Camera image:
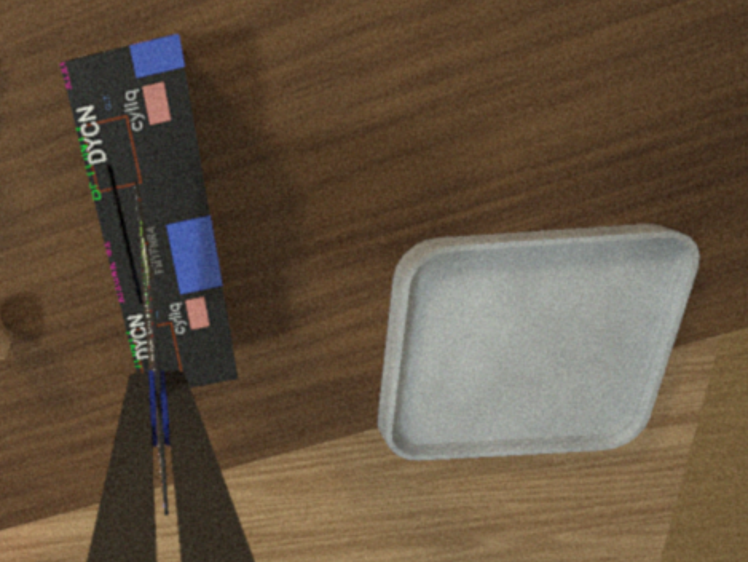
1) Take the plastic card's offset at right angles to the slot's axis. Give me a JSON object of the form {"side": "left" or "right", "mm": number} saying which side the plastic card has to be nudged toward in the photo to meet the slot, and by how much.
{"side": "left", "mm": 5.1}
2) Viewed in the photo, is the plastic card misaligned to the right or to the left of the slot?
Right
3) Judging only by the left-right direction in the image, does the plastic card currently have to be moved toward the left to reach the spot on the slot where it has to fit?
Yes
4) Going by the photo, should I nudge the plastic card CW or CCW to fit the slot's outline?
Nudge it 8° CCW.
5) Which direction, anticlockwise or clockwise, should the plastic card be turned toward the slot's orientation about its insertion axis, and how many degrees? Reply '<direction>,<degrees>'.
anticlockwise,8
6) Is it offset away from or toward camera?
Toward
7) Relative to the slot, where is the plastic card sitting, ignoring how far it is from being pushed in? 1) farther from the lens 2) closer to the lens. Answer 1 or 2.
2
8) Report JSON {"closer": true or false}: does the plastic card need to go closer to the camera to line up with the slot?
{"closer": false}
